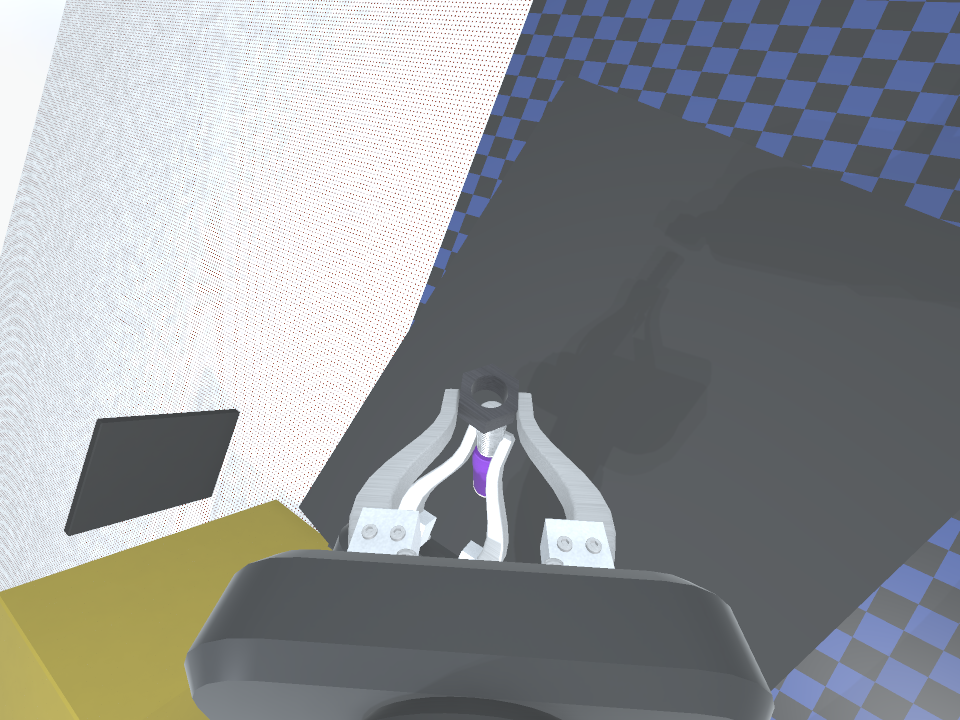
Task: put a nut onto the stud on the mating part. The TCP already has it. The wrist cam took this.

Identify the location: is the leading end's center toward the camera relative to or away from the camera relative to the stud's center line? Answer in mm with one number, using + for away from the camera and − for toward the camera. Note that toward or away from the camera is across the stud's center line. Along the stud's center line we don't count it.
0

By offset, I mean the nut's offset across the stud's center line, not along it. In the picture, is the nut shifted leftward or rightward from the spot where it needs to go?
It's shifted leftward.

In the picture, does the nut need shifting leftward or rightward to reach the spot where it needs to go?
It needs shifting rightward.
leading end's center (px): (486, 405)
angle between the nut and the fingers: 66°
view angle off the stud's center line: 25°
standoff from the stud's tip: 9 mm
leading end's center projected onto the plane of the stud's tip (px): (485, 413)
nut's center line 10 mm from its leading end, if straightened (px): (486, 395)
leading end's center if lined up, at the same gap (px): (492, 406)
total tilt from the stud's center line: 5°
